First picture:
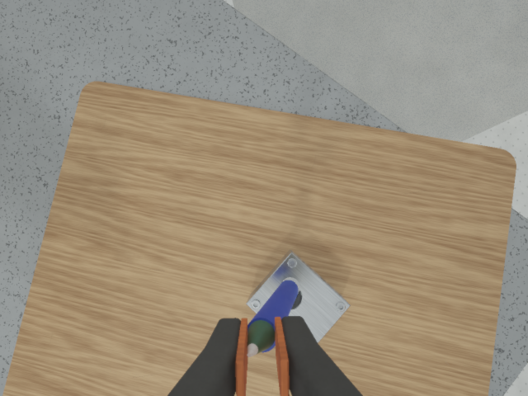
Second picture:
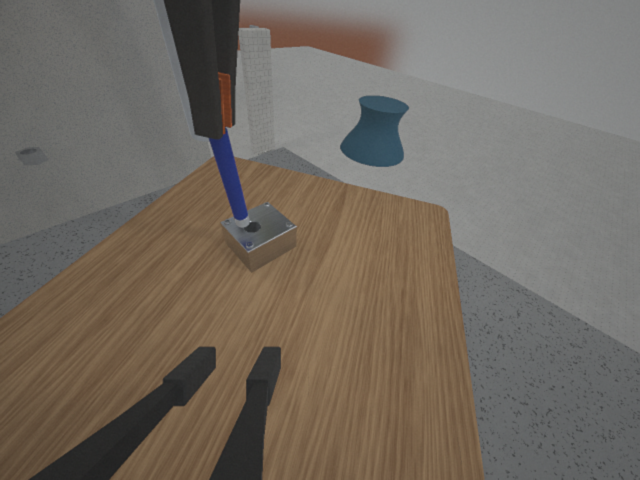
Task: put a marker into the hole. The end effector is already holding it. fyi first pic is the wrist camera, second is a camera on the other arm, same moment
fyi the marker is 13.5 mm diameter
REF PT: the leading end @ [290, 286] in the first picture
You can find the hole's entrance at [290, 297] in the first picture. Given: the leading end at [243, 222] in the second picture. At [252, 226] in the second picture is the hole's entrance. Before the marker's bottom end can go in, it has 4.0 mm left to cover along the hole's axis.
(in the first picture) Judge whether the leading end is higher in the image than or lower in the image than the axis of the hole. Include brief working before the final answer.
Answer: Leading end at [290, 286], hole at [290, 297]
Gap along the axis ≈ 4.0 mm
Pushed straight in, it lands at [290, 285]
Its miss has a component of 12.1 px toward the top of the picture
Scale that way ≈ 1.38 px/mm
Offset = 12.1 / 1.38 = 8.8 mm
Answer: higher
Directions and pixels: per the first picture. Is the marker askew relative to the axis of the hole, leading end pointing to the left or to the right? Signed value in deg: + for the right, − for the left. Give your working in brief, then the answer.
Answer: Leading end at [290, 286]
50 mm back along its center line: [279, 304]
If it were straight, that would be at [293, 304]
The difference has a component of 13.8 px to the left
At about 1.78 px/mm, that's 13.8 / 1.78 = 7.8 mm
Its rear end leans asin(7.8 / 50) = 9° that way, so its leading end points to the right
Answer: +9
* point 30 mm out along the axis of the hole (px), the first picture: [292, 308]
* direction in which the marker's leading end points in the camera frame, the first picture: [0.21, 0.09, 0.97]
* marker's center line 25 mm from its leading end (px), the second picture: [238, 205]
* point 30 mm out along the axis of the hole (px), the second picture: [248, 202]
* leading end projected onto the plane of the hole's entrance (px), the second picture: [243, 225]
